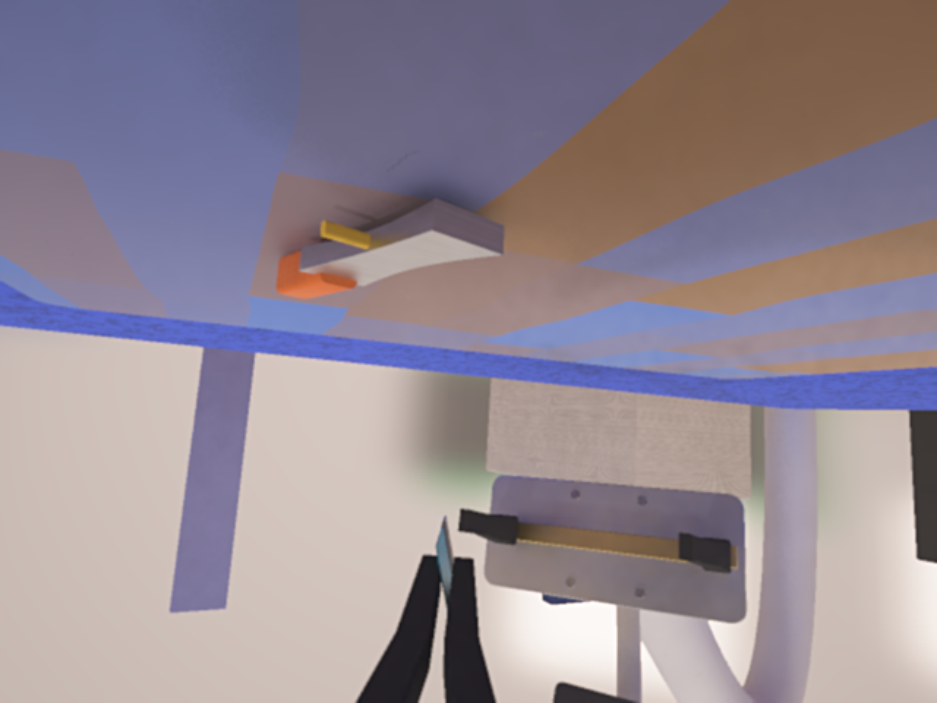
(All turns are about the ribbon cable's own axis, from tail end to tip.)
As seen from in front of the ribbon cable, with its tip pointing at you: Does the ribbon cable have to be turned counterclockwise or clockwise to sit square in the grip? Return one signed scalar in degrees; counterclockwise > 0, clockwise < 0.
14
